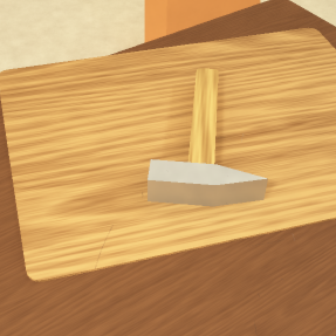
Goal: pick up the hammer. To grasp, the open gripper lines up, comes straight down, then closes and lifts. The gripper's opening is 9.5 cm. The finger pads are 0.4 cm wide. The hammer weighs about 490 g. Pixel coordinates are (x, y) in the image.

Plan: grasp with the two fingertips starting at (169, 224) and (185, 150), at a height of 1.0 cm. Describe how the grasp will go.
It's held firmly, and lifts cleanly.
